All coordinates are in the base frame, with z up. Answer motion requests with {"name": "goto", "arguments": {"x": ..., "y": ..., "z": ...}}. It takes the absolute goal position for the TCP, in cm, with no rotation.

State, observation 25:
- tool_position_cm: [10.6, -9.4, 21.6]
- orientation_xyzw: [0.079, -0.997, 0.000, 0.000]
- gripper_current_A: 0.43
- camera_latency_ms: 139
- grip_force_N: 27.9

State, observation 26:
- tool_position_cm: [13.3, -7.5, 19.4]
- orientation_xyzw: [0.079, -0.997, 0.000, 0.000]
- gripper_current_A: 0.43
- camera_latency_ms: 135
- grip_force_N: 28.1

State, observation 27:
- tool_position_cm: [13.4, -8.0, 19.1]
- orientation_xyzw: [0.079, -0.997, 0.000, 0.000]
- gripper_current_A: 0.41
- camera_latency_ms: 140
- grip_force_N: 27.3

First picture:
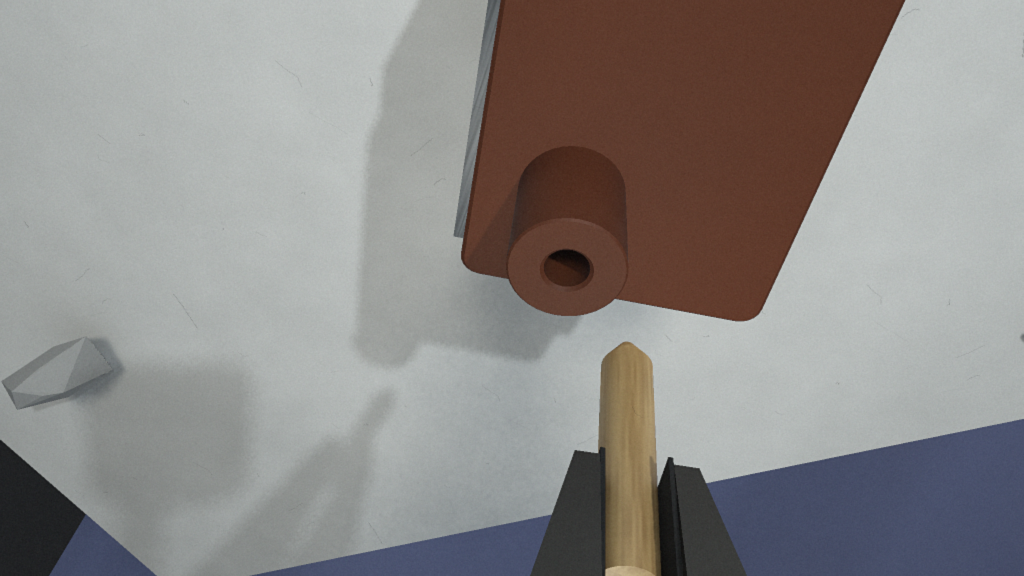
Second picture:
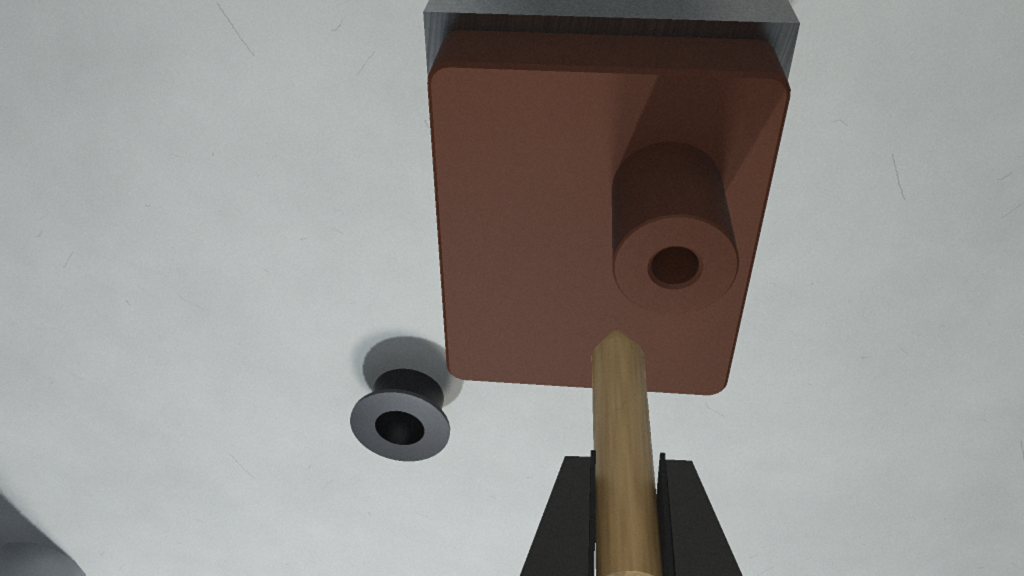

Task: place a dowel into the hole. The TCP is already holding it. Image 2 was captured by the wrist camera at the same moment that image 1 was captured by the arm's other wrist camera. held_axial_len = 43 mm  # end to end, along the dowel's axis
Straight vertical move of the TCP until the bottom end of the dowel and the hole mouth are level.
{"name": "goto", "arguments": {"x": 13.4, "y": -8.0, "z": 17.3}}
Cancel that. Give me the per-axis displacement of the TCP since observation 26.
[0.1, -0.5, -0.3]
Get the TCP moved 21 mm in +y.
{"name": "goto", "arguments": {"x": 13.4, "y": -5.9, "z": 19.1}}
